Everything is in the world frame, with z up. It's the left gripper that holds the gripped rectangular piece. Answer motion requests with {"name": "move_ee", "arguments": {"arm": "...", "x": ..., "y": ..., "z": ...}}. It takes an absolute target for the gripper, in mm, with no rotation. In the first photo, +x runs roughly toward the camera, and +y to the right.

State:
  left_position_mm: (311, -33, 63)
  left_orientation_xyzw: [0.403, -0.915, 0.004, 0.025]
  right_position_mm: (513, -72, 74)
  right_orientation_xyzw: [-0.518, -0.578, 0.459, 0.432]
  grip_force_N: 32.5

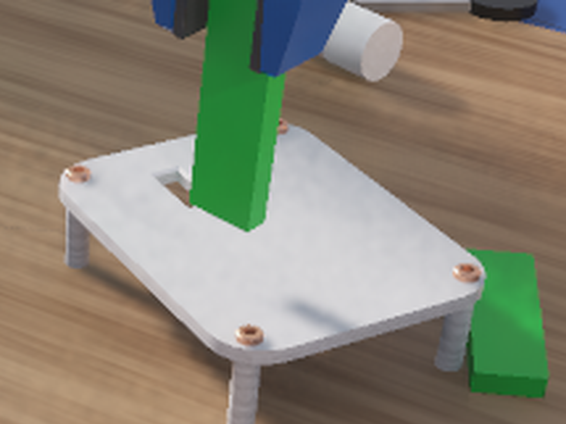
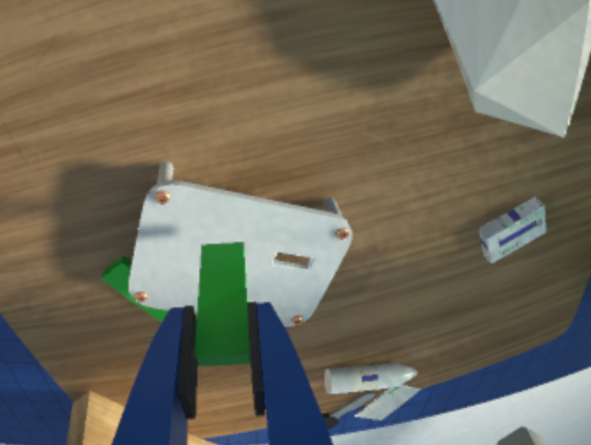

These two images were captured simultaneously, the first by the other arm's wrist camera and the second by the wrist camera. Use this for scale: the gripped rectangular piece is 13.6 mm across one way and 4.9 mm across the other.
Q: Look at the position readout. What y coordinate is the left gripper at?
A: -33 mm

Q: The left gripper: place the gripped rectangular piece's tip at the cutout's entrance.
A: {"name": "move_ee", "arguments": {"arm": "left", "x": 280, "y": -39, "z": 52}}

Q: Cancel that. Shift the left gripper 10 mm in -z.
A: {"name": "move_ee", "arguments": {"arm": "left", "x": 311, "y": -33, "z": 53}}
